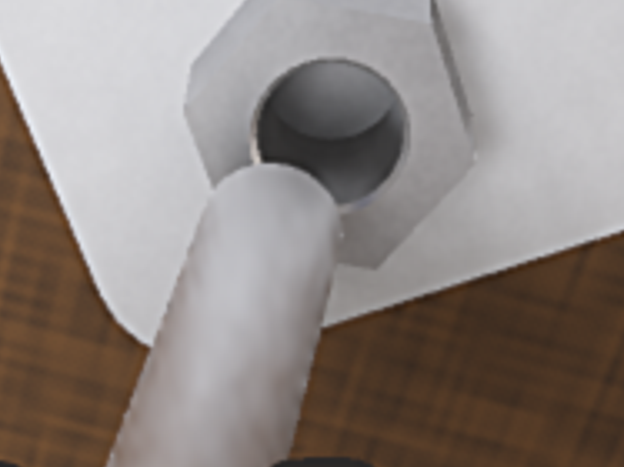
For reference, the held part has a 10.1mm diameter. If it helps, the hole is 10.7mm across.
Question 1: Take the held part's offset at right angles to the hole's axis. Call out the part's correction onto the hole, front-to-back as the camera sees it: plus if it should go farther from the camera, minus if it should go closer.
-3.9 mm
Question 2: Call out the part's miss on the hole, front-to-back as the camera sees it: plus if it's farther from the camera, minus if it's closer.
+3.9 mm
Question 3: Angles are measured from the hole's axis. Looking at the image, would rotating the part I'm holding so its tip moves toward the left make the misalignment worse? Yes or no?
No
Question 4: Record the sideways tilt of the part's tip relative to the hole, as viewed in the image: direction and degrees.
Right, 6°
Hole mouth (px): (329, 138)
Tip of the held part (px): (271, 232)
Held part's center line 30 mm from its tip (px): (207, 434)
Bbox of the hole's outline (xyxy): [255, 64, 403, 208]
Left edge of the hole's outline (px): (255, 135)
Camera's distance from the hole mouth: 17.3 cm
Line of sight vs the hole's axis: 21 degrees
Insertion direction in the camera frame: [0.07, -0.61, 0.79]
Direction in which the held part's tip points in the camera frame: [0.16, -0.61, 0.78]
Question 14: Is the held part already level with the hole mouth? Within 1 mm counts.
No
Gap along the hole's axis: 8.0 mm
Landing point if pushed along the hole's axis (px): (274, 188)
